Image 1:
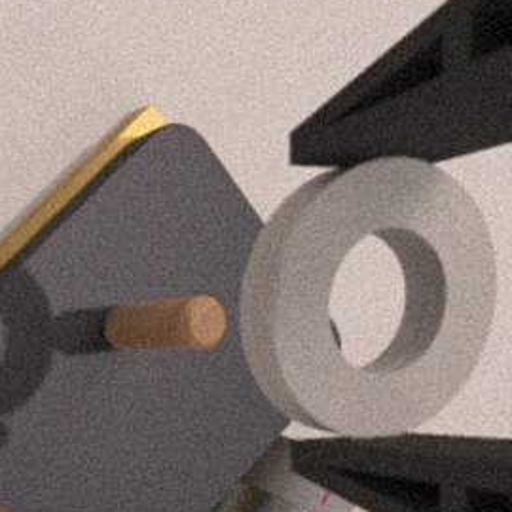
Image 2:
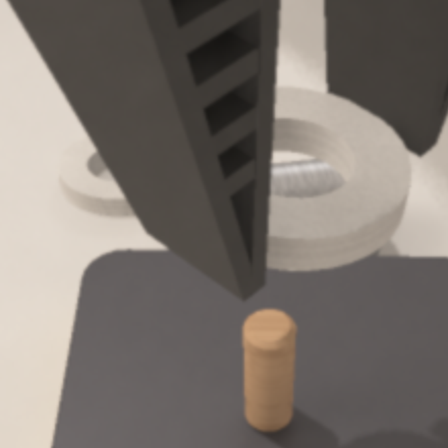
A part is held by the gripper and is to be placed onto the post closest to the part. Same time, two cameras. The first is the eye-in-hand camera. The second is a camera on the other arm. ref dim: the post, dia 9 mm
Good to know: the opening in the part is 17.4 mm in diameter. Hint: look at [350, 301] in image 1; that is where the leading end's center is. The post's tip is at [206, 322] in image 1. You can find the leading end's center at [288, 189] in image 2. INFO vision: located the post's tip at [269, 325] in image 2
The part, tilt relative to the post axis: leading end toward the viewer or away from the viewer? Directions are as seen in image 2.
Toward

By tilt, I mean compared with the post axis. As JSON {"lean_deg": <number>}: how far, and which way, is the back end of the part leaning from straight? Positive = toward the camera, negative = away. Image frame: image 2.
{"lean_deg": -3}

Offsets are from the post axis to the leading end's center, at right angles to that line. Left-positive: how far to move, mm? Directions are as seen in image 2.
2.4 mm

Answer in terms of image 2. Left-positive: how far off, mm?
-2.4 mm

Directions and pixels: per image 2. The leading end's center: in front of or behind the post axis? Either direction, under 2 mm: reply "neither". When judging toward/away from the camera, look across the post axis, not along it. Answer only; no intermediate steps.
In front

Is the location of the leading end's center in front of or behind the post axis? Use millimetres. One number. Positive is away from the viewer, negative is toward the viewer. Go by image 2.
-3.6

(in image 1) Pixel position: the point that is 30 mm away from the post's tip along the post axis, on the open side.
[353, 312]

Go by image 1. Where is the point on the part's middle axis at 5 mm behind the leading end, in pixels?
[384, 302]

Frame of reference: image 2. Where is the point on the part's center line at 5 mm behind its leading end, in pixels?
[291, 160]

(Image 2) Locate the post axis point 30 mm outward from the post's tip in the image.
[271, 190]

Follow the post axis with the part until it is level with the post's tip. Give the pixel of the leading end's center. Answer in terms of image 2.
[283, 342]

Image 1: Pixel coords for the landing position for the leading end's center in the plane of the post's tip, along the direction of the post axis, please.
[185, 315]
